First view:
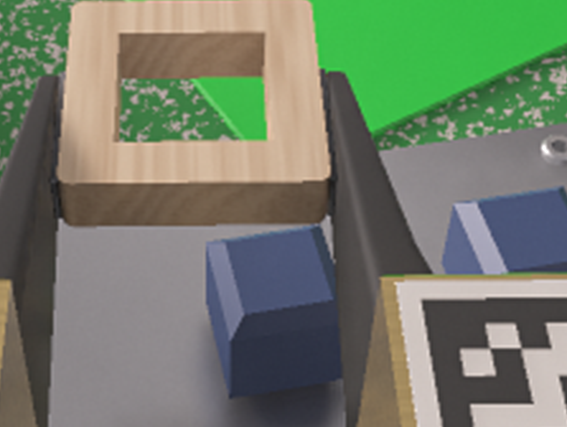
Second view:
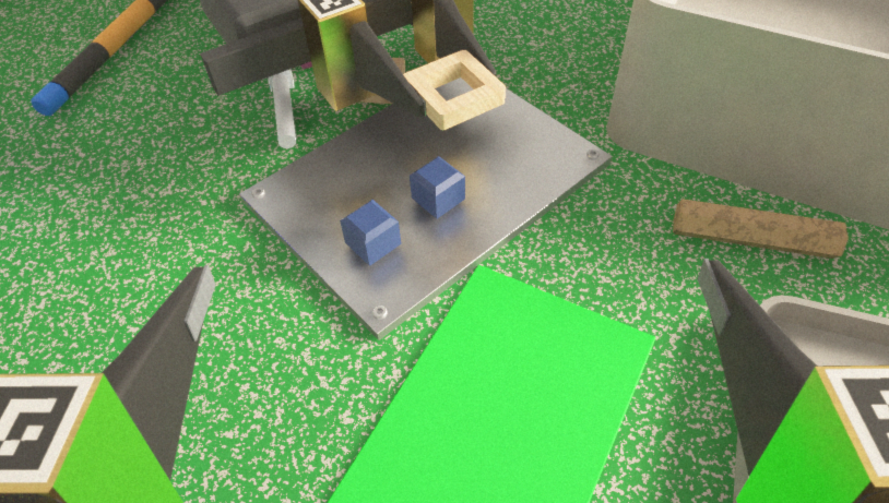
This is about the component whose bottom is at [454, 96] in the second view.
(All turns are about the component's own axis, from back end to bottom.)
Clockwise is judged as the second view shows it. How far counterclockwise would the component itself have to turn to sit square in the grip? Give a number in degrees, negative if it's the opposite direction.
0
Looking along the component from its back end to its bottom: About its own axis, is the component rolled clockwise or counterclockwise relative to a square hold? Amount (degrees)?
0°
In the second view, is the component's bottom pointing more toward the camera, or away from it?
Away
